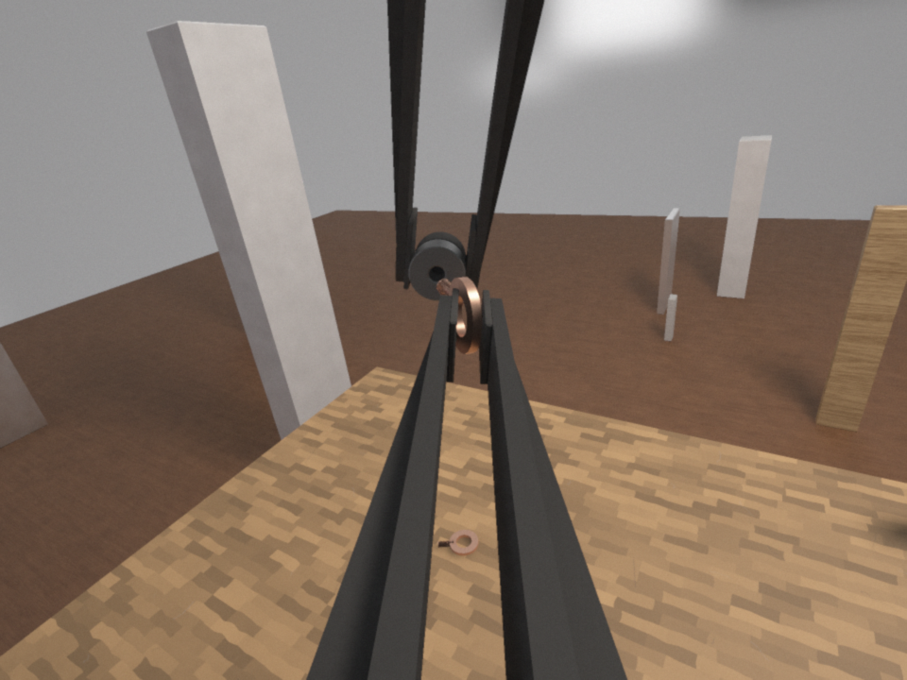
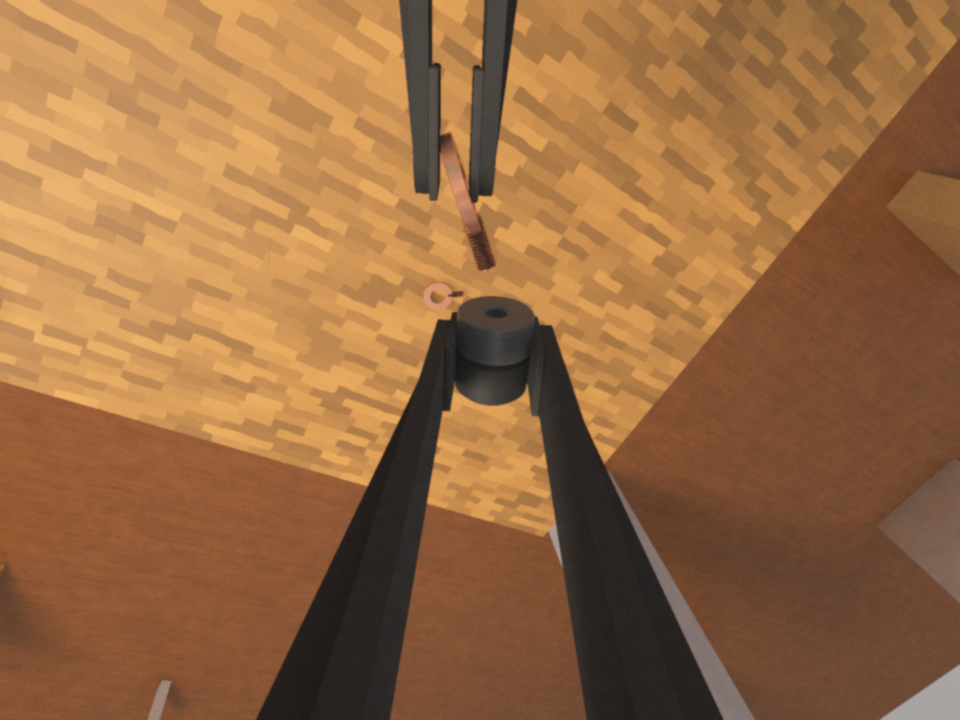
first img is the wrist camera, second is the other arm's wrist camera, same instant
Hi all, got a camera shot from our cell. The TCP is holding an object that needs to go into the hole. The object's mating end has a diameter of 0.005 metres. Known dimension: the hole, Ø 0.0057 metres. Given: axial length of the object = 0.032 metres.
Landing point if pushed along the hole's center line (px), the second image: [484, 311]
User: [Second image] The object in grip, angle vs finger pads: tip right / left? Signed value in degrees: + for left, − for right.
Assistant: -20.4
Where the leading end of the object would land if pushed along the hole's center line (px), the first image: [445, 274]
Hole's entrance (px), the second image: [496, 311]
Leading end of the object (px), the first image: [443, 285]
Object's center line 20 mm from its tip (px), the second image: [461, 186]
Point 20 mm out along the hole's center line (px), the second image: [502, 235]
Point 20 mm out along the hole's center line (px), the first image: [432, 294]
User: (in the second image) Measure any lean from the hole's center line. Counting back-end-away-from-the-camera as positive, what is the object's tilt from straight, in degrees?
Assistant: 5.5 degrees
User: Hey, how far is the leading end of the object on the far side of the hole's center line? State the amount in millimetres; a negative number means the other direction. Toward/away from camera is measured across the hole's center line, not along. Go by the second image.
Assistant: -0.6
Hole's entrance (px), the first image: [436, 274]
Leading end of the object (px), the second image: [487, 268]
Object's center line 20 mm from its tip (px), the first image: [463, 315]
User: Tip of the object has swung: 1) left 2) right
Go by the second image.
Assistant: 2
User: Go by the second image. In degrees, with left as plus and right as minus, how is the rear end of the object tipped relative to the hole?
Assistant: +21.2°
